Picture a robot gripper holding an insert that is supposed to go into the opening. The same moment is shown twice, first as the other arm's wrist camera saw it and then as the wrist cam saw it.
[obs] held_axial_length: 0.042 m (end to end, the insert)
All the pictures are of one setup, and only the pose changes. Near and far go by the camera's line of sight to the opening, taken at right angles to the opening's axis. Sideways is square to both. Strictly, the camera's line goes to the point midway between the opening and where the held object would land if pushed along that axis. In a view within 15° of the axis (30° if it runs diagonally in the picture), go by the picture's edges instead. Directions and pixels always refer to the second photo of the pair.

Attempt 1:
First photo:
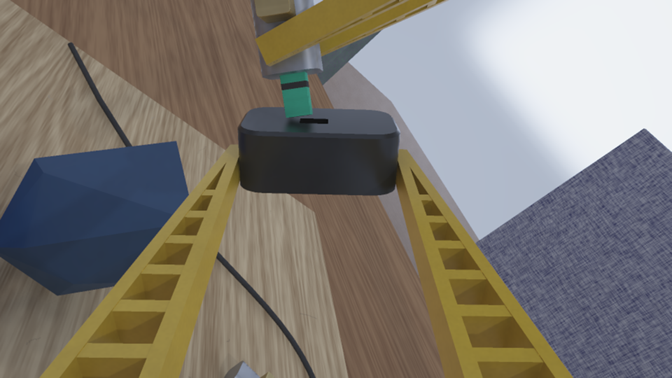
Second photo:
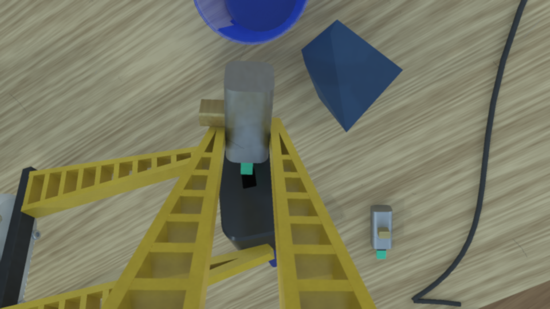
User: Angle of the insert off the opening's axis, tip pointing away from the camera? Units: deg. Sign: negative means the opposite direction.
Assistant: -5

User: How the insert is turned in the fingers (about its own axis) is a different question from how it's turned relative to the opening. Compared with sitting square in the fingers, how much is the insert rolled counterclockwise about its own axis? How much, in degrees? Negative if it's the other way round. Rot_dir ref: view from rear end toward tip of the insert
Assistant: 0

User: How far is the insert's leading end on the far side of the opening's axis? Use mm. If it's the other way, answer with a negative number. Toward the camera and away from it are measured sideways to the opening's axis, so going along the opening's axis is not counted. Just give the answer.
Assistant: 3.9

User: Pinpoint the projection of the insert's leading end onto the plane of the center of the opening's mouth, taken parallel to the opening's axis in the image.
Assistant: [247, 169]

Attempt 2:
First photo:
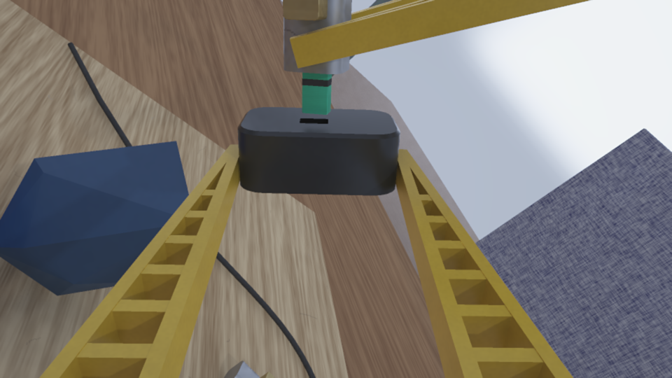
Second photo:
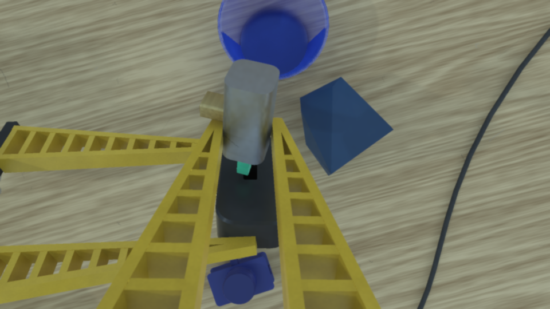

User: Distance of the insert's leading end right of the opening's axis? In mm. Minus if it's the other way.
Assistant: -2.2

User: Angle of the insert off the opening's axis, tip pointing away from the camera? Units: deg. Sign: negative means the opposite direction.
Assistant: 0

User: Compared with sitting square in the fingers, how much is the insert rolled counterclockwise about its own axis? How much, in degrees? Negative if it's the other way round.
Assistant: -14

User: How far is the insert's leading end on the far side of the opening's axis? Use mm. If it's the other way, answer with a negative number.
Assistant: -0.6

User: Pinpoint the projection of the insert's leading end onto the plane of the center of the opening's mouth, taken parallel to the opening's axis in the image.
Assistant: [244, 172]
